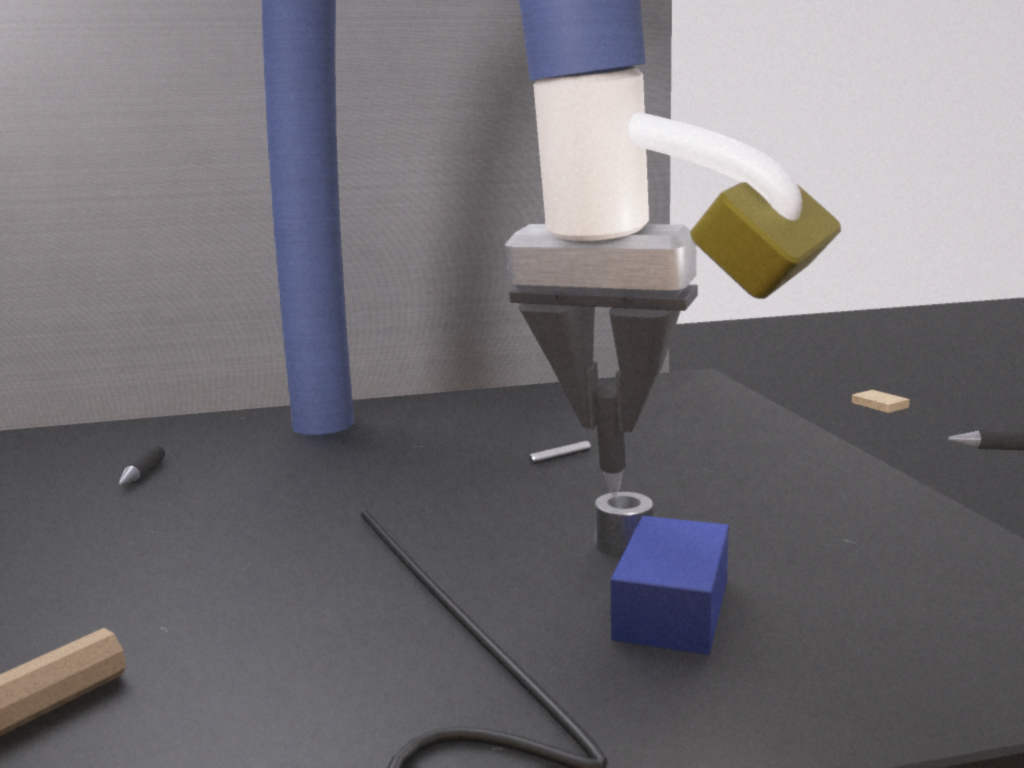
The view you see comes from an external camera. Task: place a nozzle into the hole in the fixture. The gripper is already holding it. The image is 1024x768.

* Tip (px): (614, 499)
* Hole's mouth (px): (623, 502)
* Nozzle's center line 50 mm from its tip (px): (609, 414)
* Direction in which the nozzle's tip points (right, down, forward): [0.10, 0.92, 0.39]
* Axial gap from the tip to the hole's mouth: 8 mm
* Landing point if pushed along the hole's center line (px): (615, 512)
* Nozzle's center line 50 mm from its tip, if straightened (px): (614, 409)
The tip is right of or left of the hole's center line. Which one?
Left
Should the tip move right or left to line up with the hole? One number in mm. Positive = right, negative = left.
5
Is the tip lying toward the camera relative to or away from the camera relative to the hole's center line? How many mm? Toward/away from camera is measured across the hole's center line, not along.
Toward, 14 mm
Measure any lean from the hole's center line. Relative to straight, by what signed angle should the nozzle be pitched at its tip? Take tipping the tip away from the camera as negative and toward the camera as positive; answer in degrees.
+8°
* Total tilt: 9°
